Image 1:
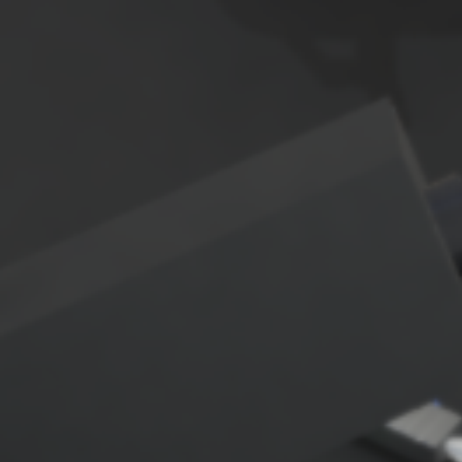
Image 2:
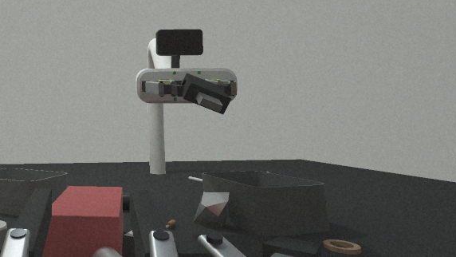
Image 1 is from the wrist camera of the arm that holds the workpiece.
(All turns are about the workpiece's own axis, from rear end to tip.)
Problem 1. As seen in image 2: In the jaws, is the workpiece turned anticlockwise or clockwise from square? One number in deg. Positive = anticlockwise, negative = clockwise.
-23
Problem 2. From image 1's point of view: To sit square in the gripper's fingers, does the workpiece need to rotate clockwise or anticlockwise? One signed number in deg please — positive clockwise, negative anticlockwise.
23
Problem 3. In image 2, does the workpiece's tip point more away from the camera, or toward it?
Toward
